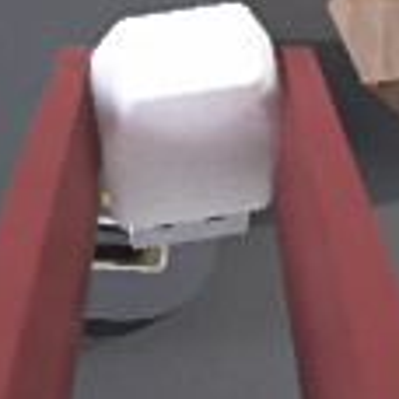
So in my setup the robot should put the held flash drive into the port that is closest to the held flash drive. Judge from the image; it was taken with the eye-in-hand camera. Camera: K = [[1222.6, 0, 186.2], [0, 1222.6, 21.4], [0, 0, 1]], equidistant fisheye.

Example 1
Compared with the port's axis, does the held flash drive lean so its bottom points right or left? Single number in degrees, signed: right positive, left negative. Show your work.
Bottom at [186, 222]
30 mm back along its center line: [186, 85]
If it were straight, that would be at [256, 153]
The difference has a component of 66.9 px left
At about 11.87 px/mm, that's 66.9 / 11.87 = 5.6 mm
Its rear end leans asin(5.6 / 30) = 11° that way, so its bottom points right
=> +11

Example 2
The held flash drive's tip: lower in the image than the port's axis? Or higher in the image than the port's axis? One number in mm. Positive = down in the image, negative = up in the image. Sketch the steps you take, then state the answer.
Bottom at [186, 222], port at [109, 244]
Gap along the axis ≈ 15.5 mm
Pushed straight in, it lands at [161, 246]
Its miss has a component of 0.6 px down in the image
Scale that way ≈ 8.41 px/mm
Offset = 0.6 / 8.41 = 0.1 mm
=> +0.1

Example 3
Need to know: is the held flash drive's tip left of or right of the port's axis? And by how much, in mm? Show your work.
Bottom at [186, 222], port at [109, 244]
Gap along the axis ≈ 15.5 mm
Pushed straight in, it lands at [161, 246]
Its miss has a component of 51.8 px right
Scale that way ≈ 8.49 px/mm
Offset = 51.8 / 8.49 = 6.1 mm
=> 6.1 mm right

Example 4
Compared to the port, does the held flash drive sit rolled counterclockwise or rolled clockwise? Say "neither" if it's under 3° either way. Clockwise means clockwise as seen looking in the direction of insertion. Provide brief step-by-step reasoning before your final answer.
Across its bottom, its midline runs from [130, 230] to [242, 212]
Matched to the port, that would run from [129, 221] to [243, 221]
So it's rolled about 10° counterclockwise
=> Counterclockwise

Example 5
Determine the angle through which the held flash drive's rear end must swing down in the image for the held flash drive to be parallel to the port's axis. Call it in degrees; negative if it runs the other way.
+11

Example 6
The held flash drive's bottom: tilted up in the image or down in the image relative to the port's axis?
Down

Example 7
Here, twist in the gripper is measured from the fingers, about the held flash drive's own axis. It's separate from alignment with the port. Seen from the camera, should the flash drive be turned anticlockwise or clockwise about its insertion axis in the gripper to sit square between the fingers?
Clockwise

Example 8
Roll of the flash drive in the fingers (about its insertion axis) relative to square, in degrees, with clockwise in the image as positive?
-10°

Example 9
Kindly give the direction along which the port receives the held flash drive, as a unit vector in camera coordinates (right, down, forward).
[-0.19, 0.34, 0.92]

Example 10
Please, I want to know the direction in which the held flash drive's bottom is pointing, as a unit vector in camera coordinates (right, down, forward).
[0.00, 0.52, 0.85]

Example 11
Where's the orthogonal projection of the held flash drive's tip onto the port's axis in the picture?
[129, 219]
